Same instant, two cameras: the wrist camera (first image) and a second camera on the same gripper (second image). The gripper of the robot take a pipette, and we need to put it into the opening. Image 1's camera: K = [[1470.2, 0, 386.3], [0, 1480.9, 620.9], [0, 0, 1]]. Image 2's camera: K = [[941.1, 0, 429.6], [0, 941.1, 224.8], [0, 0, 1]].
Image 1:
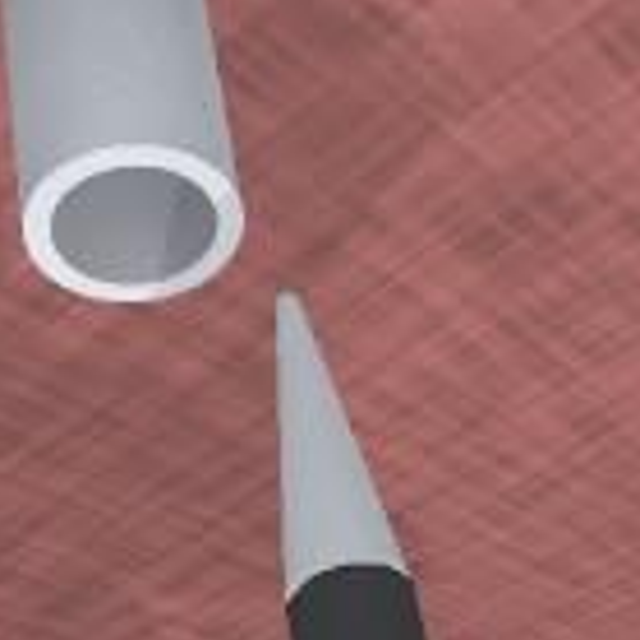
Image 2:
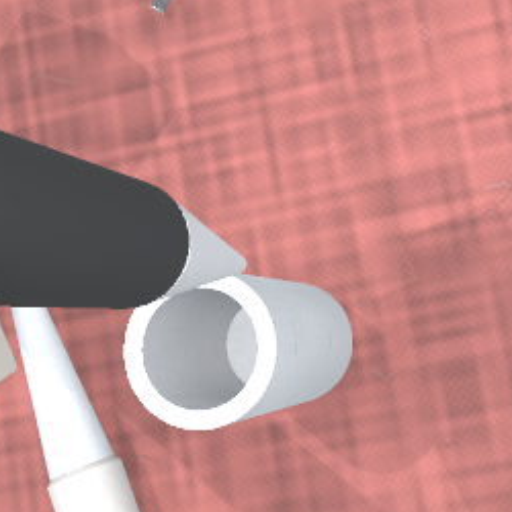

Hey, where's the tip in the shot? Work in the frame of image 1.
[286, 300]
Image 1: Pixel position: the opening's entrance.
[134, 228]
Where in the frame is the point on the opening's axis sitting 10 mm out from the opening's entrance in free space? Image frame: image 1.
[146, 311]
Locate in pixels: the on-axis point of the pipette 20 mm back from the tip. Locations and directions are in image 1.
[325, 483]
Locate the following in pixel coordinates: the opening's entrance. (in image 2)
[199, 348]
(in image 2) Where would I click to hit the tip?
[237, 264]
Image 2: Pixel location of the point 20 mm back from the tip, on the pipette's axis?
[176, 253]
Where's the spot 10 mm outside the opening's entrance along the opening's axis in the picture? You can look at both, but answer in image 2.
[166, 350]
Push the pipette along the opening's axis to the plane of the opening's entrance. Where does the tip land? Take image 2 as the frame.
[262, 268]
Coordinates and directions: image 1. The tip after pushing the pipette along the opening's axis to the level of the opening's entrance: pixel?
[272, 227]
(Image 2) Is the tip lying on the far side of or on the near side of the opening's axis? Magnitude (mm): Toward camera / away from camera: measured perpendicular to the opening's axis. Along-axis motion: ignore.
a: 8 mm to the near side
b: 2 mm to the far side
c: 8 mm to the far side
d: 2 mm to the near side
a
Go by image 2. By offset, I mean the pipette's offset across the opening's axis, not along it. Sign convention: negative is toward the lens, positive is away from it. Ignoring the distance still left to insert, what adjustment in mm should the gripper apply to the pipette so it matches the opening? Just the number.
8
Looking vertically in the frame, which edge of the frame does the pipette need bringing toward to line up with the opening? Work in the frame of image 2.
The bottom edge
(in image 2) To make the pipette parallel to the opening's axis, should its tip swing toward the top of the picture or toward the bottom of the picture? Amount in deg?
0°
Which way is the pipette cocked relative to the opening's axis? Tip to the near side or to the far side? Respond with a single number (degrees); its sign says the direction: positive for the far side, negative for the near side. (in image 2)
3
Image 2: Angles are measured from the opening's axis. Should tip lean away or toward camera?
toward
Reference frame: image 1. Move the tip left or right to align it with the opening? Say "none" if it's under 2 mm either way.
left
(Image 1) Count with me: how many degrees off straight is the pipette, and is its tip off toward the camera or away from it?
3 degrees, toward the camera.
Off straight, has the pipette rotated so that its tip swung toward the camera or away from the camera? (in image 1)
Toward the camera
